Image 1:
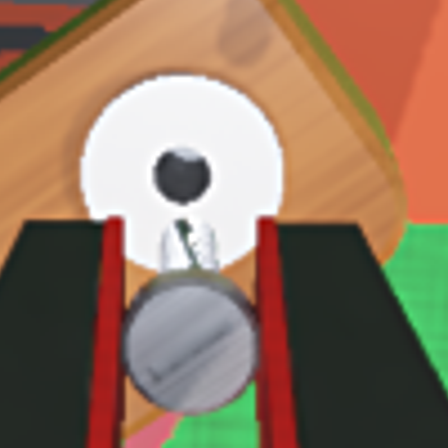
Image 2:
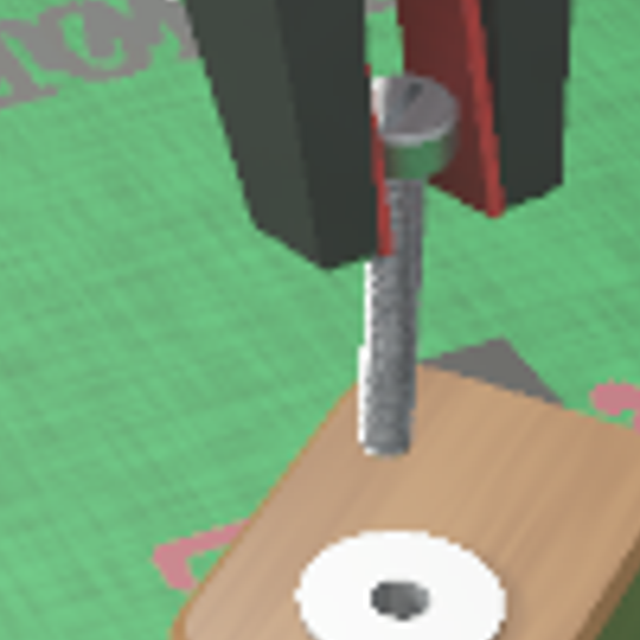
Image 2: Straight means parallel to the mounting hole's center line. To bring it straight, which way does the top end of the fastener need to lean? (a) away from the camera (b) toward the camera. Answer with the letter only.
a
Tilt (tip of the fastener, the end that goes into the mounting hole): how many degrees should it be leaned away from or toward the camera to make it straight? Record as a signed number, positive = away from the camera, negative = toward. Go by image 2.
-3°
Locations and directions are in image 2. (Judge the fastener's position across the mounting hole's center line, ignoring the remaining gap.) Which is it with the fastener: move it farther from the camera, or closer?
Move it closer to the camera, 1.2 mm.
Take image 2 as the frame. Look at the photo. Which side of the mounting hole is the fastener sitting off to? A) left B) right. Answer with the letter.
A
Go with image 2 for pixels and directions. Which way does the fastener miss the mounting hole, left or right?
left
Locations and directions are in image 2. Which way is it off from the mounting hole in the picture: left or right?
Left
